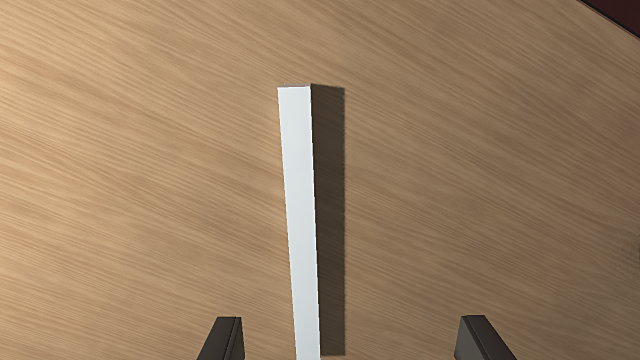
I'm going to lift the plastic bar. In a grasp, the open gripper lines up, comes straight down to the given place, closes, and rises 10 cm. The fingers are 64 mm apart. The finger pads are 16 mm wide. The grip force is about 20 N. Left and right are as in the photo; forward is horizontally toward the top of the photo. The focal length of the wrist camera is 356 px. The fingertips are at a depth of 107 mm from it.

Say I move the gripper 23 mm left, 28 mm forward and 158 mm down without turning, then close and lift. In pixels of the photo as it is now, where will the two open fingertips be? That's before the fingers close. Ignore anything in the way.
[251, 125] and [344, 125]

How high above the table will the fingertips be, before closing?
9 mm

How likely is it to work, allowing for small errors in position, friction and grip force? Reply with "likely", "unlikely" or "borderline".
likely
